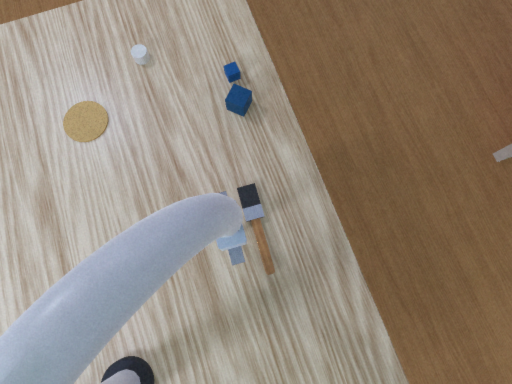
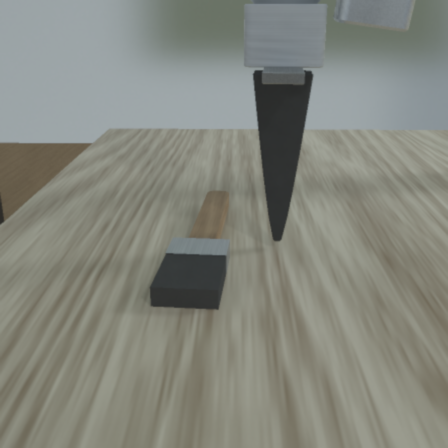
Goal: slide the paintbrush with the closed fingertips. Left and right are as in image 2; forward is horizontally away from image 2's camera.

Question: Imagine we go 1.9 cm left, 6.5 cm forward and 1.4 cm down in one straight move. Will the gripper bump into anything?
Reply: Yes.
